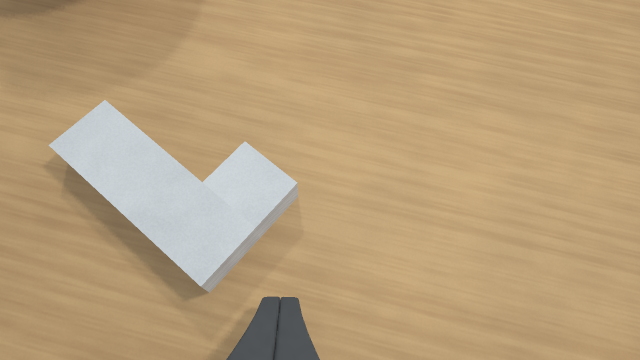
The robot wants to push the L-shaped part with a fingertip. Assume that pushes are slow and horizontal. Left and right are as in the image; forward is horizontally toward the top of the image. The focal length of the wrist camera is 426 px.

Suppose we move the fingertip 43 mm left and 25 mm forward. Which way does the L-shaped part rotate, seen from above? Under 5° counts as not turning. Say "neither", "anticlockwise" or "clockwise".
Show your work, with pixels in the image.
The push goes from [280, 300] to [171, 233].
In the image, it goes mostly left.
The center of mass is at [176, 191].
The push's line passes below the center of mass.
Pushing left, below the center of mass, turns it clockwise.
Answer: clockwise
